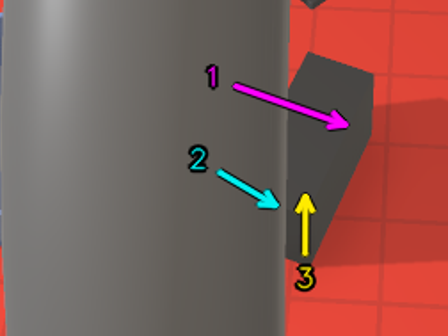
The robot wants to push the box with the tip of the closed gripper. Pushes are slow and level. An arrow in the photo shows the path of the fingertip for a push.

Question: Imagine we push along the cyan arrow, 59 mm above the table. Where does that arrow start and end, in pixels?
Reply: From [219, 172] to [275, 205]

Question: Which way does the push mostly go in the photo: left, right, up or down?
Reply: right

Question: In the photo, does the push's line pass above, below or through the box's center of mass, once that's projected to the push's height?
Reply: Below it

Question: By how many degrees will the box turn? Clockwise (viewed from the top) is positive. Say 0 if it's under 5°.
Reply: -29
